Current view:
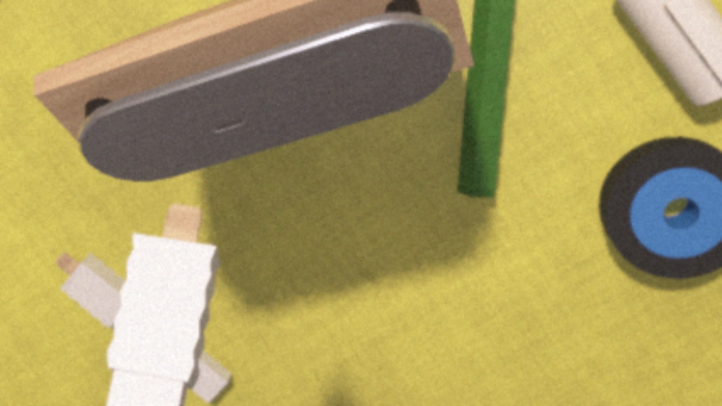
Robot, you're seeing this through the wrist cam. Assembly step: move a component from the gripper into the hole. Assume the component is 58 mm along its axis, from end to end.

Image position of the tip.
(186, 206)
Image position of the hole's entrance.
(228, 125)
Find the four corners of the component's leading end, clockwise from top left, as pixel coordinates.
(172, 203), (199, 207), (200, 209), (173, 205)
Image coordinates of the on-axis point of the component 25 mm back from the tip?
(148, 393)
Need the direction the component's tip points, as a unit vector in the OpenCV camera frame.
[0.19, -0.93, 0.30]
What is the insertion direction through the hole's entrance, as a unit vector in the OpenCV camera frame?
[-0.08, -0.84, 0.53]
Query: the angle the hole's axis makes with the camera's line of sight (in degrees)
54 degrees
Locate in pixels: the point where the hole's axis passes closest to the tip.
(242, 244)
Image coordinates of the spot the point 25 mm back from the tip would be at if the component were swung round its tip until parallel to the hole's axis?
(201, 384)
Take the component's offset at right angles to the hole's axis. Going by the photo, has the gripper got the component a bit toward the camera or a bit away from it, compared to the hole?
A bit toward the camera, 12 mm.
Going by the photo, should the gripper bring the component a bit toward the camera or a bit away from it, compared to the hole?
A bit away from the camera, 12 mm.
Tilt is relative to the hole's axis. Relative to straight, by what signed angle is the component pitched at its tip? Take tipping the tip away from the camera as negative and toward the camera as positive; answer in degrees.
+13°
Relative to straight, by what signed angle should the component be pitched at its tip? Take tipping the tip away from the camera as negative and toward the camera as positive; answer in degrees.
-13°
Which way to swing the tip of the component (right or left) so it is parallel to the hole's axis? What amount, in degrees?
left, 16 degrees
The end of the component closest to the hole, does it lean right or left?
It leans right.
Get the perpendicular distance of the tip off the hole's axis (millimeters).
14 mm
